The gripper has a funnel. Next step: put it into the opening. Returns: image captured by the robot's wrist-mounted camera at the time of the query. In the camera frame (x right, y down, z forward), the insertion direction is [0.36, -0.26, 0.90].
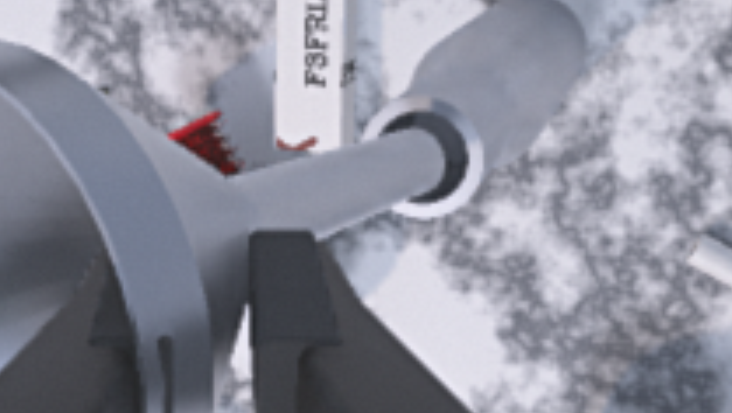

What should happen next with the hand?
Swing the funnel's rear end 21° right, pivoting on its tip. Move the funnel 1.2 mm left and 1.7 mm down in the image. Then push it straight in.
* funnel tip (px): x=416, y=160
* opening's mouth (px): x=420, y=157
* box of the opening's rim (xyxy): [373, 110, 468, 204]
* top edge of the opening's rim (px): x=422, y=110
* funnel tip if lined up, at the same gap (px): x=409, y=169
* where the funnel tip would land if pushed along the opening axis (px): x=427, y=149
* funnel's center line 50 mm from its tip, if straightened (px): x=335, y=241
